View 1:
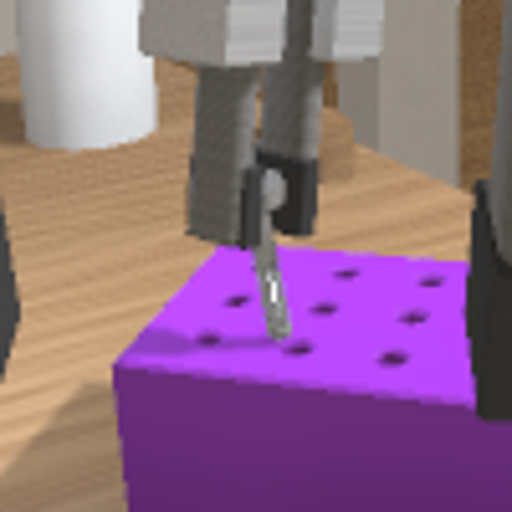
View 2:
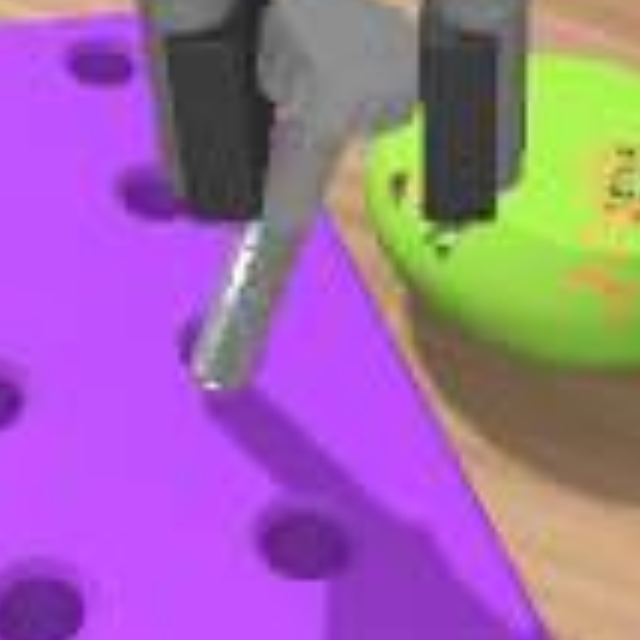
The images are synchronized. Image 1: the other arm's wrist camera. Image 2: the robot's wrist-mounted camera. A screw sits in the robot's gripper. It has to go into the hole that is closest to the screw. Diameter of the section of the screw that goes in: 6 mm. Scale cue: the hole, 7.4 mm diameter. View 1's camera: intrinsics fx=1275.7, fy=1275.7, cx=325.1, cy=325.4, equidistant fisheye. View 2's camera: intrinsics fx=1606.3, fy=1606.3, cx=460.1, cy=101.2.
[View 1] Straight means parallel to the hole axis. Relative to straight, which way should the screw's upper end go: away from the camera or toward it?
Its upper end should go away from the camera.
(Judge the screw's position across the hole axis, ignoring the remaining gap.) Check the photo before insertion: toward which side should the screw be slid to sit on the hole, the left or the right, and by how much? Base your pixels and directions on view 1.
The right, 4 mm
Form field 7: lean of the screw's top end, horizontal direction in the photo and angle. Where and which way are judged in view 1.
Left, 7°
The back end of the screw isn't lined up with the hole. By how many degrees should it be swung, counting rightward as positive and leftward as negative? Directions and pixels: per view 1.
+7°
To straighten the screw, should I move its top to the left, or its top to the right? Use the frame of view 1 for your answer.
Top to the right
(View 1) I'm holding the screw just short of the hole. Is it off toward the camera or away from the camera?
It's off away from the camera.
